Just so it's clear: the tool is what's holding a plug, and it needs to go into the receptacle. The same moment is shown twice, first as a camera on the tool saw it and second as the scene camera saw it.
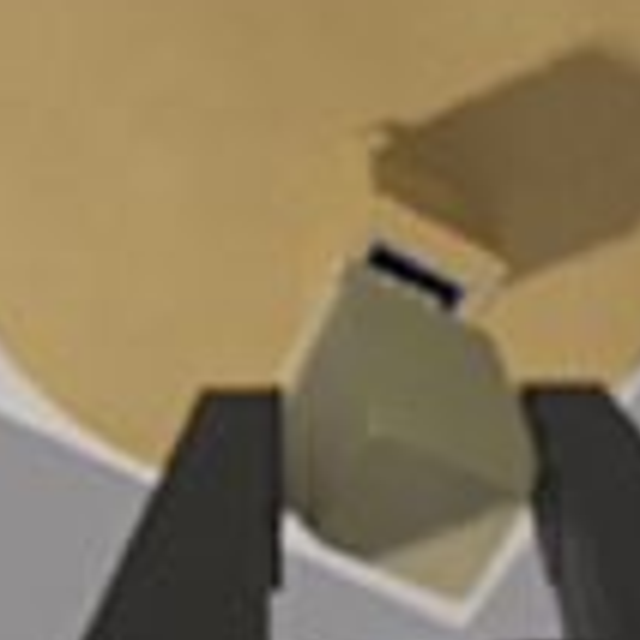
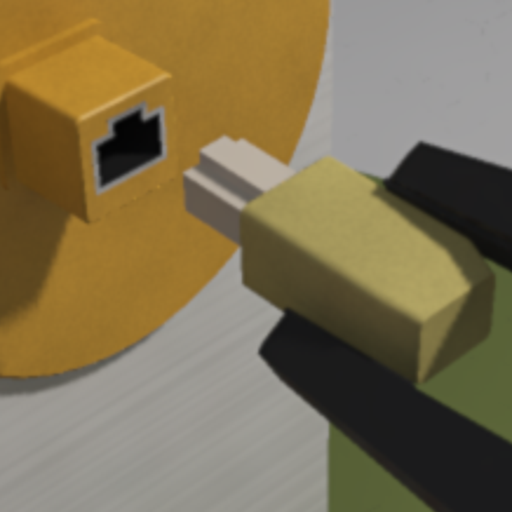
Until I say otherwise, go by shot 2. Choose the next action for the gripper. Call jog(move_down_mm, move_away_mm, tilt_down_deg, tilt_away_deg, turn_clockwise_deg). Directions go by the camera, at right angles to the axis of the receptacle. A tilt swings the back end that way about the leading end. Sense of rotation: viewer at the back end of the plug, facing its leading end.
jog(3.0, -4.6, -2, -1, 3)
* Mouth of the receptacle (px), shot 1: [406, 290]
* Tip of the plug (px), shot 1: [375, 302]
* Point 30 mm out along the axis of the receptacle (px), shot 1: [423, 409]
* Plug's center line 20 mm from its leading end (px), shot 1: [391, 379]
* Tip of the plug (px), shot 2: [212, 173]
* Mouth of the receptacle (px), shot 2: [129, 150]
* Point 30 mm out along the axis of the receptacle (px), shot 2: [274, 233]
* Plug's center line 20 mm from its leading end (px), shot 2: [309, 235]
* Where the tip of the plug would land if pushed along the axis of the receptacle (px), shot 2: [157, 142]
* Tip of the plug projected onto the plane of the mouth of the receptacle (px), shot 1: [370, 261]

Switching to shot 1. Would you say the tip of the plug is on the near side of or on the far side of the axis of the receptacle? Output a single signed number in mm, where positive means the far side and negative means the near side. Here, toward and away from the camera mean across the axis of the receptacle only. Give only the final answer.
-4

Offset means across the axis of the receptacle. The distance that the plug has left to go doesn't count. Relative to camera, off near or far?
Near
